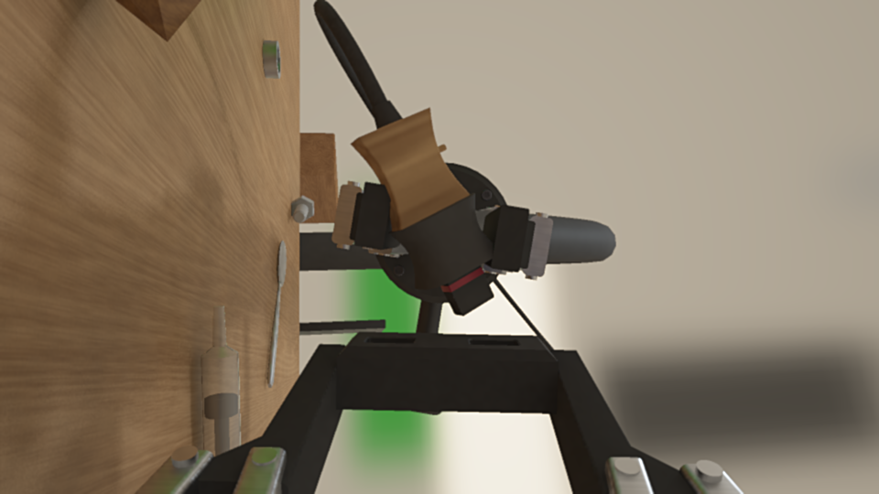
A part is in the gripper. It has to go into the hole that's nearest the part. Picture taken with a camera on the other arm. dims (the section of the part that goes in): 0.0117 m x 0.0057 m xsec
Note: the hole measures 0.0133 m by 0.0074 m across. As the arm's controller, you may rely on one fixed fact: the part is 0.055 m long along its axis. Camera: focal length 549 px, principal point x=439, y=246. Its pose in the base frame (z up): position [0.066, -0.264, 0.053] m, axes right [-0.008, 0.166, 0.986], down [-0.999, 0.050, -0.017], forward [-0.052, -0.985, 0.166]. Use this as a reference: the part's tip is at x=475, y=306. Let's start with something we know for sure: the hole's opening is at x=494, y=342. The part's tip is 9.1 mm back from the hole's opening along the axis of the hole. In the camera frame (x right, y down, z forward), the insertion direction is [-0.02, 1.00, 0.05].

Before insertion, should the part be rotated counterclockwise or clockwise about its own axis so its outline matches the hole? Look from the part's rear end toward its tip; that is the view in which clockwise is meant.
clockwise
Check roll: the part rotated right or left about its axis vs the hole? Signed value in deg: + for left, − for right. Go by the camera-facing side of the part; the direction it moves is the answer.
-26
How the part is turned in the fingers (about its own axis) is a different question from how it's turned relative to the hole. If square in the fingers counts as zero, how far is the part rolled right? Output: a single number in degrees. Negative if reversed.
+29
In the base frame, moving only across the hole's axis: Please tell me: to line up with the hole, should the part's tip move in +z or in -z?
+z
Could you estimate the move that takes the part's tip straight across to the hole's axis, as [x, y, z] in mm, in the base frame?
[-0.1, 5.6, 4.3]
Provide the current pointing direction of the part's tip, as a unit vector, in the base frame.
[-0.91, -0.03, 0.42]
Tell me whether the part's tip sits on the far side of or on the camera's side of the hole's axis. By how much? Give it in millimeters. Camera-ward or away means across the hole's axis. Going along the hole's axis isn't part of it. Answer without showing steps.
far side, 4 mm
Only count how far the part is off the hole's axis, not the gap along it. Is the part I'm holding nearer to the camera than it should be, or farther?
It's farther than it should be.
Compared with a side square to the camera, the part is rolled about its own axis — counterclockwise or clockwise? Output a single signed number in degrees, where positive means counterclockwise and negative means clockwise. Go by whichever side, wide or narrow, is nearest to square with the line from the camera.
+23
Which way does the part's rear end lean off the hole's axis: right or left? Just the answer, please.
left
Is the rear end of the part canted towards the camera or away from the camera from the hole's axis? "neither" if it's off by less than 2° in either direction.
towards
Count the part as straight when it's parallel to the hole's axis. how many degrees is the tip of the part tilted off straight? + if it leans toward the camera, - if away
-9°
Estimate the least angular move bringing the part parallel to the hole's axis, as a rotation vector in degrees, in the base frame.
[0, -27, -2]
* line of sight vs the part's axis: 75°
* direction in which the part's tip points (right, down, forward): [0.42, 0.90, 0.14]
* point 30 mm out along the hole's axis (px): x=496, y=233
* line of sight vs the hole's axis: 78°
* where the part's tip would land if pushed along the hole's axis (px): x=474, y=337
